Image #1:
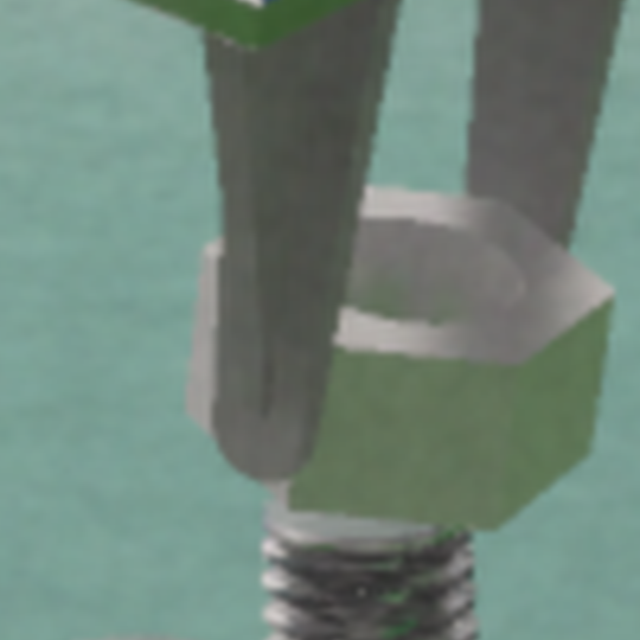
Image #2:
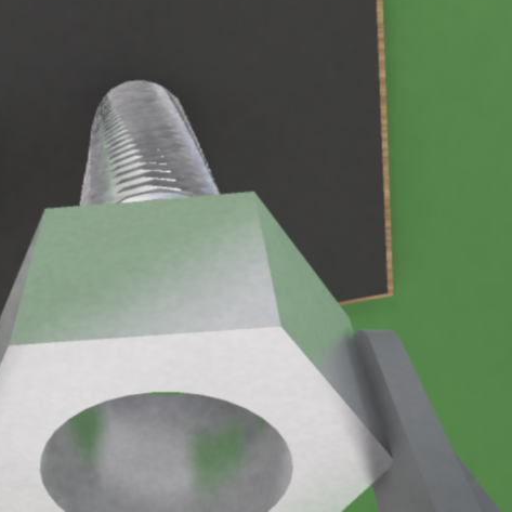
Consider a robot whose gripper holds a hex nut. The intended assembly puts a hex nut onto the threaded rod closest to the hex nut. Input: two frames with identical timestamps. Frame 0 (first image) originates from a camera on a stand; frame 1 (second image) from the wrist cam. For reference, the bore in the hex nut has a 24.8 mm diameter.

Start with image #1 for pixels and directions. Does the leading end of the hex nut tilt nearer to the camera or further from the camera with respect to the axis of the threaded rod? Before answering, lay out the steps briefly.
If it were straight, the hex nut would be seen about 72° from end-on
It's seen about 61° from end-on
Its tail end leans 72 - 61 = 11° nearer to the camera, so its leading end points further from the camera
=> further

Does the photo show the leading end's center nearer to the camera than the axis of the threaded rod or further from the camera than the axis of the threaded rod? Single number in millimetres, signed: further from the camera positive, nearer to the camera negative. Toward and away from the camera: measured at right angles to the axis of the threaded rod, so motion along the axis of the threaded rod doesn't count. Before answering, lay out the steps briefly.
Image #1: leading end at (386, 434), threaded rod at (366, 506)
Image #2: leading end at (166, 329), threaded rod at (160, 275)
Let g be the gap along the axis, d the offset away from image #1's camera, and s the offset to the right in image #1
s ≈ 2.6 mm
In image #1 it looks 7.7 mm out along the axis: 0.95 g + 0.32 d = 7.7
In image #2 it looks -0.2 mm across the axis (right is positive): 0.88 d + 0.48 s = -0.2
Solving: g = 8.7 mm, d = -1.6 mm
=> -1.6

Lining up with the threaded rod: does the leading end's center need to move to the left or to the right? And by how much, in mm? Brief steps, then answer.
Leading end at (386, 434), threaded rod at (366, 506)
Gap along the axis ≈ 8.7 mm
Pushed straight on, it lands at (390, 510)
Its miss has a component of 24.2 px to the right
Scale that way ≈ 9.18 px/mm
Offset = 24.2 / 9.18 = 2.6 mm
=> left, 2.6 mm
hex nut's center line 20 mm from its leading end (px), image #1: (408, 273)
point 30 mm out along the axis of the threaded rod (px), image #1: (353, 243)
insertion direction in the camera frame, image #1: [0.07, 0.98, 0.19]
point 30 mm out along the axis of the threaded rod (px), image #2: (180, 418)
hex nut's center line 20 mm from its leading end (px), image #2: (166, 471)
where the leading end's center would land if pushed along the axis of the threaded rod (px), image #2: (162, 296)

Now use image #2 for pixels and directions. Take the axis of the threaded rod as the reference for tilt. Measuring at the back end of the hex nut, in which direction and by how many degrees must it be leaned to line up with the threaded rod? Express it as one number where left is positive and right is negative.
-5°

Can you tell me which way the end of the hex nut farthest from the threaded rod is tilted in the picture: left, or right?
Left
